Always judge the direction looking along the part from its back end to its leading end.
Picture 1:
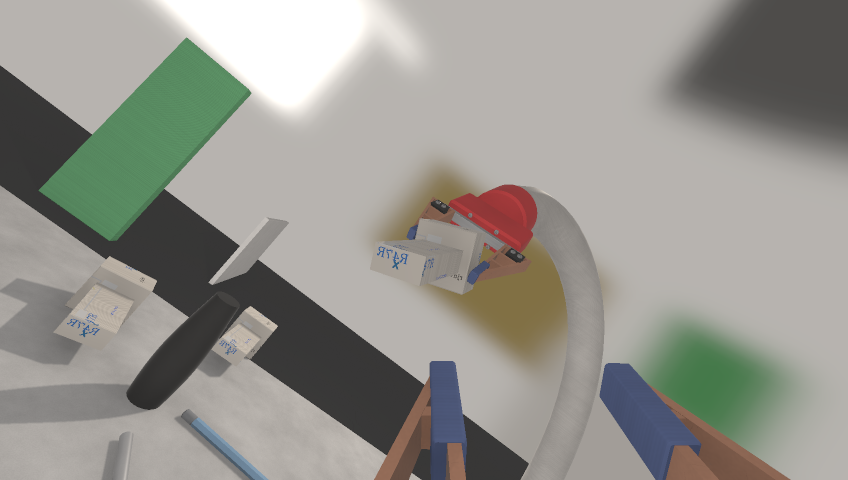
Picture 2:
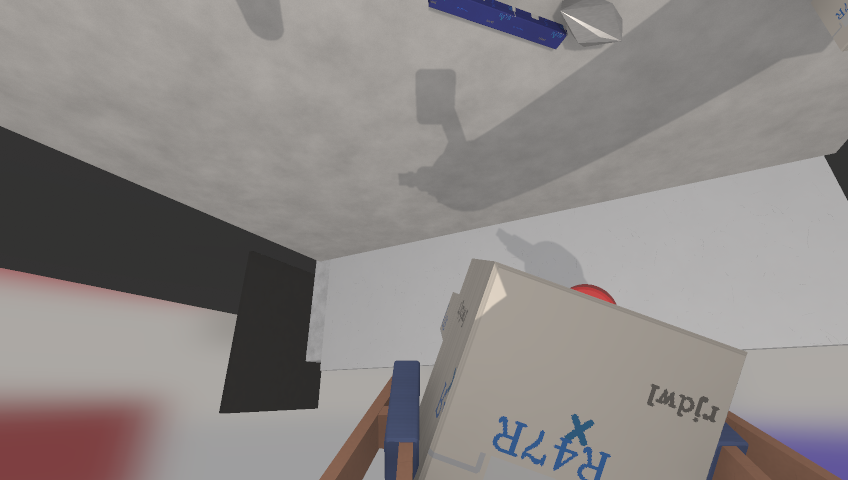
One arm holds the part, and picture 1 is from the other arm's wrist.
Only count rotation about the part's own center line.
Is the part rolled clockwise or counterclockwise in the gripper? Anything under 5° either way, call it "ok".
Clockwise
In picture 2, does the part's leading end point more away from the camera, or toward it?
Away
